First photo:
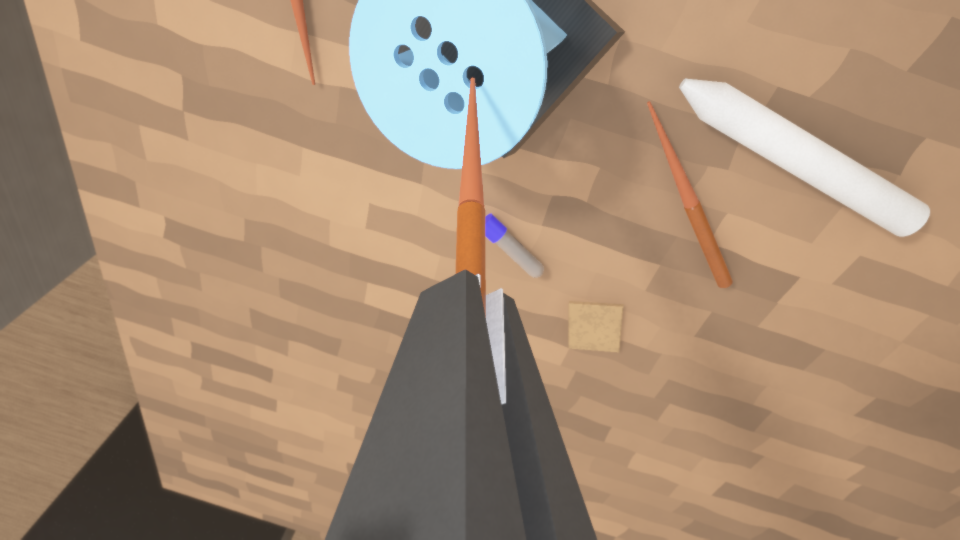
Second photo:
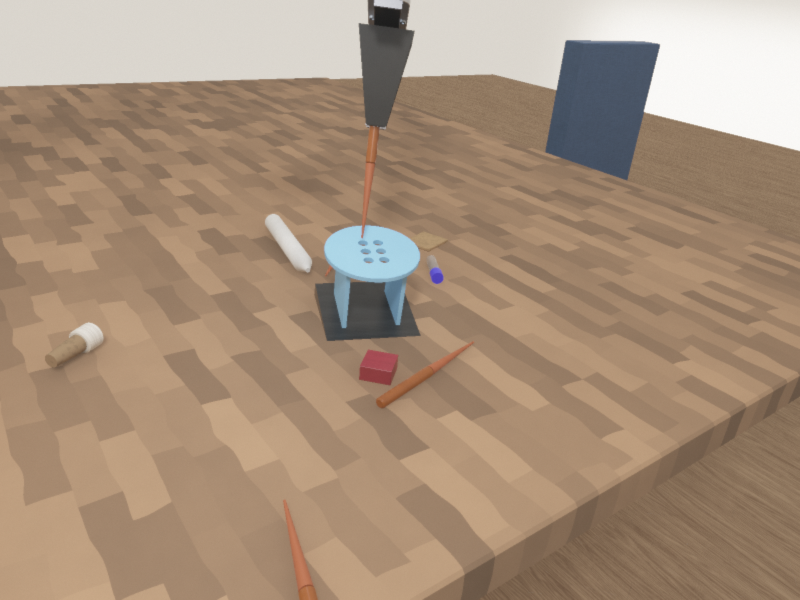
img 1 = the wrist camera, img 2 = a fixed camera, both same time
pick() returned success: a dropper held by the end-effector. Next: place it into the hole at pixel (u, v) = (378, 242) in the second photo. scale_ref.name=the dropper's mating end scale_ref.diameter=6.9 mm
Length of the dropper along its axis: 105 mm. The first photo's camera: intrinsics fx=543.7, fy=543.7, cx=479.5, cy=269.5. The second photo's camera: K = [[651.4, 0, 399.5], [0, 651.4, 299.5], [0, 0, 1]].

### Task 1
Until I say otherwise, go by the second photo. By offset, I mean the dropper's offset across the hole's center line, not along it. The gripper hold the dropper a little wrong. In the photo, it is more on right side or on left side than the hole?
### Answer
Left side

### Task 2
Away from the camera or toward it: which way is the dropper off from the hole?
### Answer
toward

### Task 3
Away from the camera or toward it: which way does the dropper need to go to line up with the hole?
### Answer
away

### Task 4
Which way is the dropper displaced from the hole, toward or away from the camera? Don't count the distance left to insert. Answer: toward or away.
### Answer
toward

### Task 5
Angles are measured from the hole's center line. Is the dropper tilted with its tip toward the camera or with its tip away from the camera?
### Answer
It's tilted 30° with its tip toward the camera.

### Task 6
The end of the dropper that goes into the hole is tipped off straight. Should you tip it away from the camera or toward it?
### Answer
away
